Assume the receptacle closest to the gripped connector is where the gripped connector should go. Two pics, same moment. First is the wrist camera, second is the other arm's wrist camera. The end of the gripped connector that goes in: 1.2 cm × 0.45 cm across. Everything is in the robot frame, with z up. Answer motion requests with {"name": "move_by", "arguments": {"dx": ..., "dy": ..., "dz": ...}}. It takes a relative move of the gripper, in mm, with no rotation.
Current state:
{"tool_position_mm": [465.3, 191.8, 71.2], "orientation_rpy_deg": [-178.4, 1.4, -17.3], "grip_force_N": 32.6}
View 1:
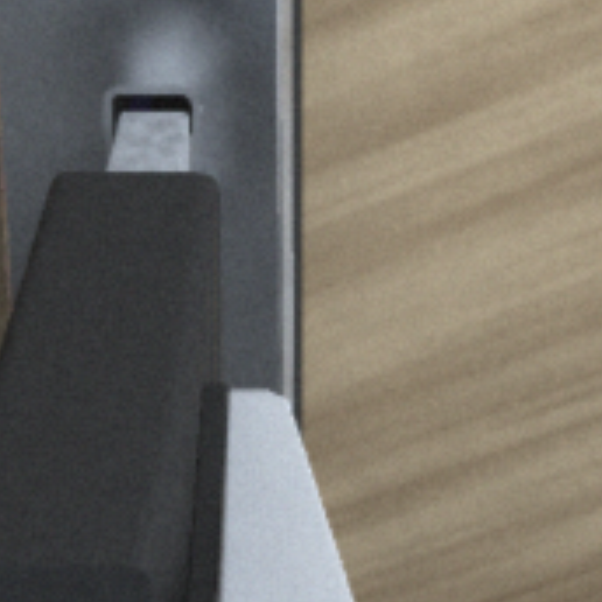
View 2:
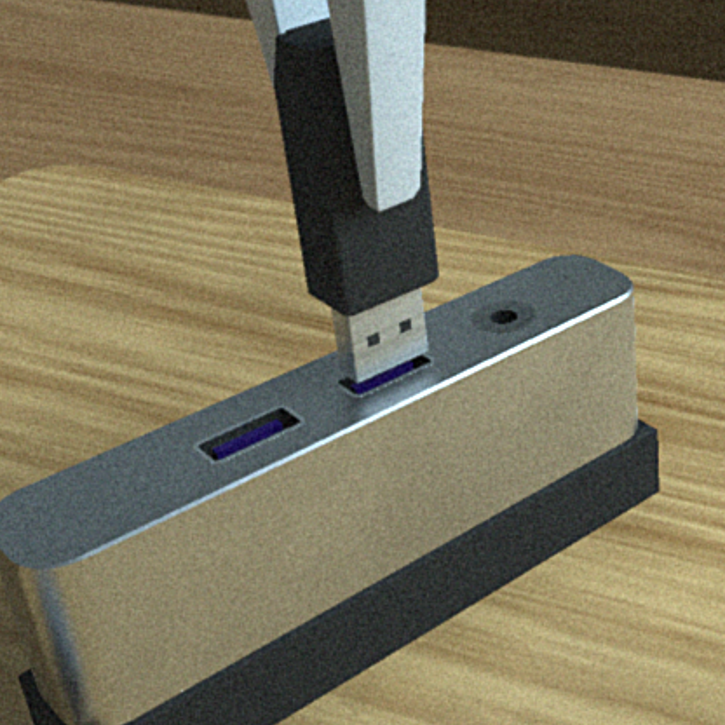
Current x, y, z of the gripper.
[465.3, 191.8, 71.2]
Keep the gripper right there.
{"name": "move_by", "arguments": {"dx": 0.0, "dy": 0.0, "dz": 0.0}}
